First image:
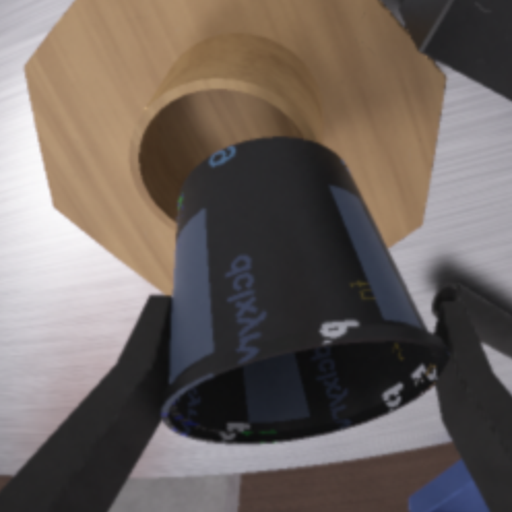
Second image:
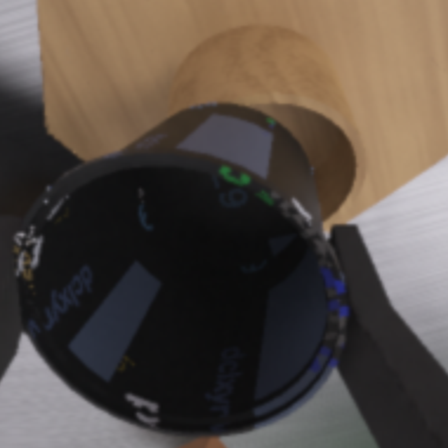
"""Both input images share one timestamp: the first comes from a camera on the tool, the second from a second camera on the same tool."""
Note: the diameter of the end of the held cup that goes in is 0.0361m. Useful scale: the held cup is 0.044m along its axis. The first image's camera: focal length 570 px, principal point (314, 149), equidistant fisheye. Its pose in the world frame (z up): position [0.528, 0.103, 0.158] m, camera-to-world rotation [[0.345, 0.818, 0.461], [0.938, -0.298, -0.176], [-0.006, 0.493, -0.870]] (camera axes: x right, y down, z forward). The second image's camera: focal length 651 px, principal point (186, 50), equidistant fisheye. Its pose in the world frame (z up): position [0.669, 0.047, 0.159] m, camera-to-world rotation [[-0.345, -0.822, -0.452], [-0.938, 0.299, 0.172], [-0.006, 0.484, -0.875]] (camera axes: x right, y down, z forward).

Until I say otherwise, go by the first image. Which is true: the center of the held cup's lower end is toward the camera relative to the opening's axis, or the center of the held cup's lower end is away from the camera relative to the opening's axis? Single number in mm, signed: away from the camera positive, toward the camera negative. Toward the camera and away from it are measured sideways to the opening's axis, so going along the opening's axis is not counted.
0.6
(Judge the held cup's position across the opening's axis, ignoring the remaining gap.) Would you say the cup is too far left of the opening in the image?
No
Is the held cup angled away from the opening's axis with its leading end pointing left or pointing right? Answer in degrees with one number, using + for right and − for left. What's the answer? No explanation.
-15.8
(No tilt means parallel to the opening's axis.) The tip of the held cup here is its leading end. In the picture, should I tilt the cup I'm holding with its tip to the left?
No
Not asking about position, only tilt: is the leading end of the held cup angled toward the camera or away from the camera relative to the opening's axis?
Toward
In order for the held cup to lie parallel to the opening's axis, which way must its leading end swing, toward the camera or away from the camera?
Away
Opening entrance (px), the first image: (224, 170)
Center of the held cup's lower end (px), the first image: (266, 199)
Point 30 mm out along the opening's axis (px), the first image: (200, 262)
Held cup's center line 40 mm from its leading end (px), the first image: (304, 382)
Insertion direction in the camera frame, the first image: [0.01, -0.49, 0.87]
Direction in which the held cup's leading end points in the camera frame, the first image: [-0.21, -0.71, 0.67]
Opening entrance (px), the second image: (266, 179)
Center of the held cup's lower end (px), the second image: (223, 190)
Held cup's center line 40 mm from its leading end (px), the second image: (176, 300)
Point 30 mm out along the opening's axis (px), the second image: (282, 289)
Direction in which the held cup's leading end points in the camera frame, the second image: [0.22, -0.20, 0.96]
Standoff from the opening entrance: 6.6 mm
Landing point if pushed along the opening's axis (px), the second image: (222, 168)
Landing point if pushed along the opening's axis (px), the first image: (268, 182)
